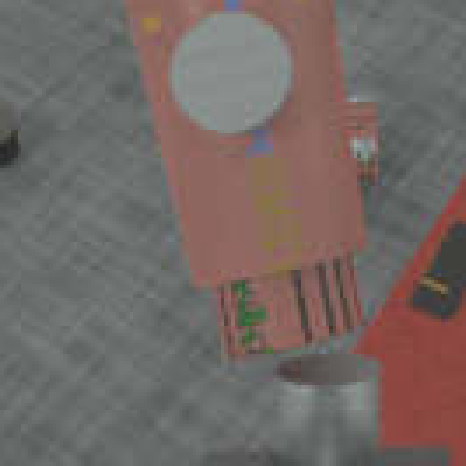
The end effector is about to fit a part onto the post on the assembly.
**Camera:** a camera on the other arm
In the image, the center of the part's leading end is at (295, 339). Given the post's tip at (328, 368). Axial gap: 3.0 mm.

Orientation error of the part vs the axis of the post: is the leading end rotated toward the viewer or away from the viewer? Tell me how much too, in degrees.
Toward, 9°
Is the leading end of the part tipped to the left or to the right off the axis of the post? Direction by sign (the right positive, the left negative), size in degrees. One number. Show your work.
Leading end at (295, 339)
30 mm back along its center line: (248, 90)
If it were straight, that would be at (294, 85)
The difference has a component of 47.7 px to the left
At about 8.21 px/mm, that's 47.7 / 8.21 = 5.8 mm
Its tail end leans asin(5.8 / 30) = 11° that way, so its leading end points to the right
Final answer: 11
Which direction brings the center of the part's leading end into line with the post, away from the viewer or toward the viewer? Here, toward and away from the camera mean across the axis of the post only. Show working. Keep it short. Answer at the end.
Leading end at (295, 339), post at (328, 368)
Gap along the axis ≈ 3.0 mm
Pushed straight on, it lands at (295, 364)
Its miss has a component of 5.6 px away from the viewer
Scale that way ≈ 2.63 px/mm
Offset = 5.6 / 2.63 = 2.1 mm
Final answer: Toward
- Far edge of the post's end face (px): (328, 352)
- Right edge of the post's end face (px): (382, 366)
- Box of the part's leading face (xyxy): [224, 320, 364, 359]
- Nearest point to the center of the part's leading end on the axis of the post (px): (328, 343)
